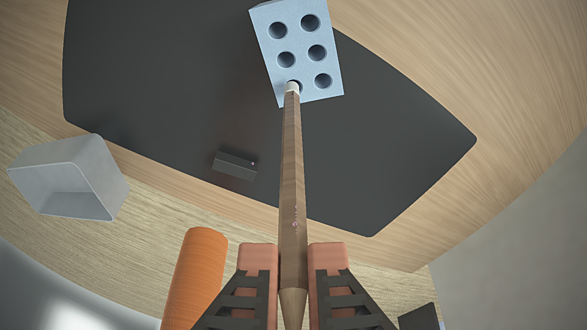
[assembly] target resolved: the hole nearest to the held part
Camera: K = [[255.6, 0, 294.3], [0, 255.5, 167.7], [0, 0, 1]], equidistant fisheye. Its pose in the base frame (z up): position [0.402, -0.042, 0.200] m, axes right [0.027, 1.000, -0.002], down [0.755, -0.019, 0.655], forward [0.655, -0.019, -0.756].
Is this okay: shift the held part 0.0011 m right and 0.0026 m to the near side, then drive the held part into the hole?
No. That move goes the wrong way. Shift the held part 0.0011 m right and 0.0026 m to the far side. Then guide it straight in.
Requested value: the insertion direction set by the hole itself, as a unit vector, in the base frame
[0.00, 0.00, -1.00]
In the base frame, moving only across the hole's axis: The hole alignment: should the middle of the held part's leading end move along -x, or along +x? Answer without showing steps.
+x
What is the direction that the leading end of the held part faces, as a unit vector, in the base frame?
[-0.03, -0.01, -1.00]
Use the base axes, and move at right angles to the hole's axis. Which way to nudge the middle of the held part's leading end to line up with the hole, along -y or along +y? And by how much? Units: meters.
+y, 0.0010 m
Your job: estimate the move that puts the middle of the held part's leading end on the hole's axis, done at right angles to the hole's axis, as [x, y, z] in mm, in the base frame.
[2.6, 1.0, 0.0]
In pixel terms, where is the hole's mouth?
(293, 87)
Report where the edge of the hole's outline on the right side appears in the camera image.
(301, 88)
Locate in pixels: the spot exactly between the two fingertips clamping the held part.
(292, 251)
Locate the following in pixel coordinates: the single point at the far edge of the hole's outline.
(293, 95)
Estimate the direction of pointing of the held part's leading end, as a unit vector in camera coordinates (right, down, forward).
[-0.01, -0.68, 0.74]
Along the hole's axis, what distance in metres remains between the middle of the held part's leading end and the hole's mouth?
0.0052 m
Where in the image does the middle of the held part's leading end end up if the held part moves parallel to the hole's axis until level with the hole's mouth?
(291, 84)
